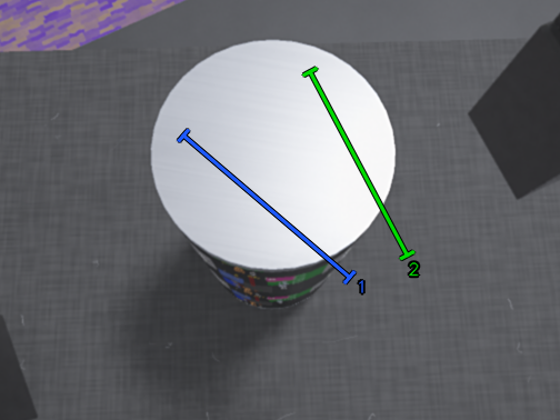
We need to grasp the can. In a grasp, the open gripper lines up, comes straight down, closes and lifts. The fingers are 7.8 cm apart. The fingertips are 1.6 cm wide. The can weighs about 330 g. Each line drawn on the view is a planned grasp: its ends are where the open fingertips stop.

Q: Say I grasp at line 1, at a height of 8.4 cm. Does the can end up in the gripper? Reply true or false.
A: true
